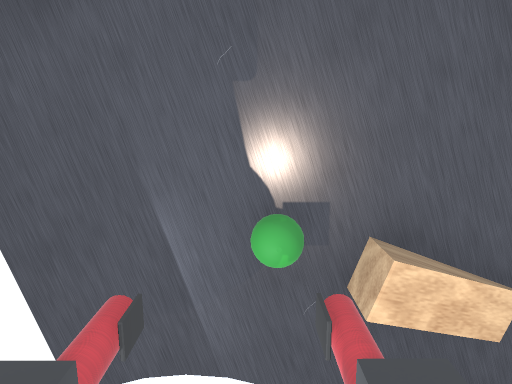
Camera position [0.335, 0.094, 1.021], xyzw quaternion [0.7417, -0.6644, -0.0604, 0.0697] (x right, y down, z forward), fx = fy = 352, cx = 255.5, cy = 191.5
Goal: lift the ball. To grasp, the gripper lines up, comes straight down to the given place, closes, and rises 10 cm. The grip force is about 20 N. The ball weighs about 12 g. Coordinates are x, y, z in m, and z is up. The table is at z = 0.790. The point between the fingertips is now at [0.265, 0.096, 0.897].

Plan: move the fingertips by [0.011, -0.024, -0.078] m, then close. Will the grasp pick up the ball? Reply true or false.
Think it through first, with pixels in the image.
Open fingertips: [225, 230] and [336, 229]
Their height above the table: 0.029 m
Way in: clear.
The fingers overlap it by 0.005 m from their tips.
They meet a corner or a slope.
That's too steep for friction to hold.
Answer: false

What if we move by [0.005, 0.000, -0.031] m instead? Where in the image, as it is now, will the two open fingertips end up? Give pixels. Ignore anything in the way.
[164, 267] and [305, 266]

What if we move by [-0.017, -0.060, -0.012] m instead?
[290, 345] and [443, 344]

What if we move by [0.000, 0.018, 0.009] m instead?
[84, 318] and [269, 317]

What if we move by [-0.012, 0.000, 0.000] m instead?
[141, 339] and [311, 338]

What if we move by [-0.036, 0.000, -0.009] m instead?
[145, 376] and [300, 375]

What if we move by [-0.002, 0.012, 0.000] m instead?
[112, 313] and [285, 312]

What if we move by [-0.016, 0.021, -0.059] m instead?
[137, 278] and [256, 278]
